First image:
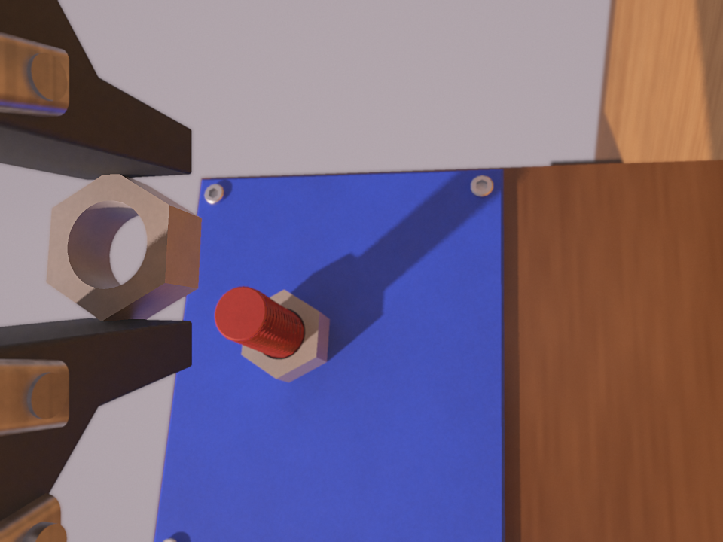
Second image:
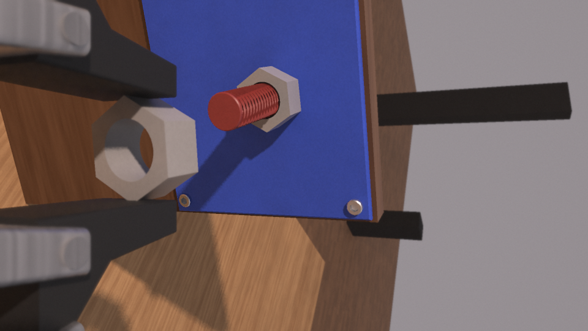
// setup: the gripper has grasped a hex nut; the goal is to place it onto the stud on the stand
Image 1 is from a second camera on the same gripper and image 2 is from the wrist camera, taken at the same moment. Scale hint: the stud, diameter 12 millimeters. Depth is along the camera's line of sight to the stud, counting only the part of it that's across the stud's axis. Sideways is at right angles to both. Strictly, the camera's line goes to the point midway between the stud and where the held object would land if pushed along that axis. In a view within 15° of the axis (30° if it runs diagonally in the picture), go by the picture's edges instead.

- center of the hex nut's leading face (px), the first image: [145, 253]
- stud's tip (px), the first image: [239, 312]
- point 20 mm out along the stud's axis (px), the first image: [195, 290]
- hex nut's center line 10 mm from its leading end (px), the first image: [107, 244]
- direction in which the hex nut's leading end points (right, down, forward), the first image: [0.22, 0.11, 0.97]
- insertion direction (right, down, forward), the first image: [0.20, 0.26, 0.94]
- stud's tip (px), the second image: [223, 112]
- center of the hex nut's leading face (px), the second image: [162, 147]
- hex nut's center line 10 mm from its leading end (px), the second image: [129, 150]
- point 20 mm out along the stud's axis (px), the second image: [181, 124]
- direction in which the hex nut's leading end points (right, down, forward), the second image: [0.39, -0.11, 0.91]
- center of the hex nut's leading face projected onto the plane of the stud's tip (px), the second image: [234, 122]
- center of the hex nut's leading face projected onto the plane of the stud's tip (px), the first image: [227, 297]

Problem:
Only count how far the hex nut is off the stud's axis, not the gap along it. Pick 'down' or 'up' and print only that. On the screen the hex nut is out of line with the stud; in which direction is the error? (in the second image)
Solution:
down

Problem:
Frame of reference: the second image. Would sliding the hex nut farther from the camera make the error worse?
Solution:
No

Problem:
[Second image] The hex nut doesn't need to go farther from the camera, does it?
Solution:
Yes, it does.

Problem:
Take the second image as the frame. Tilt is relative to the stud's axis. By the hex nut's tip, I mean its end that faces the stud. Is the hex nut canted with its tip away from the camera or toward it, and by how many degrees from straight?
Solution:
Tip away from the camera, 2°

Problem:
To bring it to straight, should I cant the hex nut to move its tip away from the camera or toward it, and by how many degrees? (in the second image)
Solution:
Tip toward the camera, 2°

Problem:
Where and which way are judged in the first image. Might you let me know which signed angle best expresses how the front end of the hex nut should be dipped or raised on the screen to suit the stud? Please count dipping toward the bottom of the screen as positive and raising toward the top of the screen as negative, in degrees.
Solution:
+8°

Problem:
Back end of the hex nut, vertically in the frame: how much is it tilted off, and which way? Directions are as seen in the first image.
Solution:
8°, down
